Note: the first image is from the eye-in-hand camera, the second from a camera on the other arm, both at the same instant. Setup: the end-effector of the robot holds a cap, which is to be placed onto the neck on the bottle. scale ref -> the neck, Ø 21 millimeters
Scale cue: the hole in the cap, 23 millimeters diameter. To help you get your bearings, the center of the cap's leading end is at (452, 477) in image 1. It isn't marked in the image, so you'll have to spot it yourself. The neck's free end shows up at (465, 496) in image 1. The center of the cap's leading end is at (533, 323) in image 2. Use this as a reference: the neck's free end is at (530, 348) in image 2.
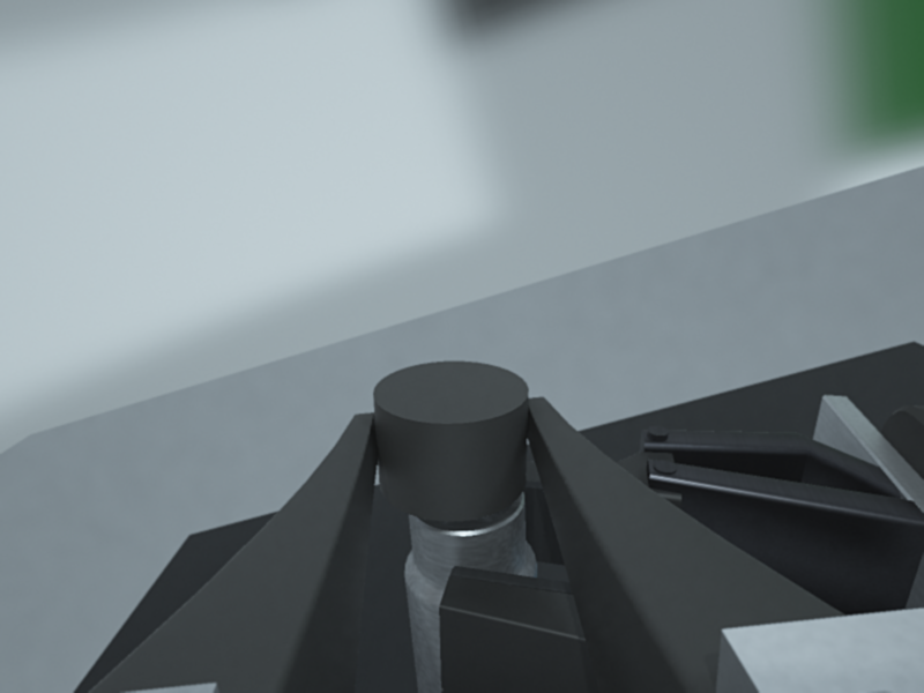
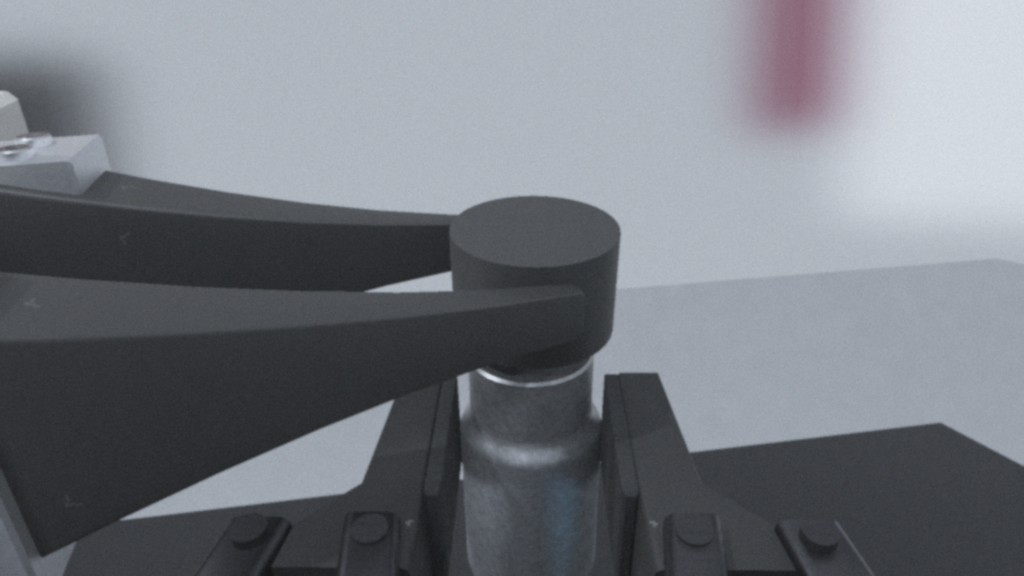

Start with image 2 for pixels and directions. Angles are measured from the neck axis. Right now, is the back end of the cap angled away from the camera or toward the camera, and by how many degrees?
Toward the camera, 2.7 degrees

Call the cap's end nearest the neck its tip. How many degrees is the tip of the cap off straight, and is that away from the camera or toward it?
2.7°, away from the camera

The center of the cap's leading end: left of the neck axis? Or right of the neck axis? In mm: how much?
0.5 mm right

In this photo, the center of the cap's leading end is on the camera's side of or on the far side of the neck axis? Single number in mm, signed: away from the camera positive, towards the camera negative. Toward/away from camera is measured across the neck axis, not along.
2.3

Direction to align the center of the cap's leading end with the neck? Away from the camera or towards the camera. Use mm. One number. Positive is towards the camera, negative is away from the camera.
2.3
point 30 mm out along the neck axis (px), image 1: (455, 339)
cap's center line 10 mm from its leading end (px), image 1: (451, 428)
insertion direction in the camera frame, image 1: [0.06, 0.94, 0.34]
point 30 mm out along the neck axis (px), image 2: (529, 173)
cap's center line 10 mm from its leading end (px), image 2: (534, 270)
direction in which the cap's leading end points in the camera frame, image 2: [0.00, 0.87, 0.50]
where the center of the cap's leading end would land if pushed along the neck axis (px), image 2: (533, 341)
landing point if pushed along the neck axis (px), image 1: (454, 493)

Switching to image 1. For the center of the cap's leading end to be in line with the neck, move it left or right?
right

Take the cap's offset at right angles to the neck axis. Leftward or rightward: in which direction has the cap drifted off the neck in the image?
Leftward
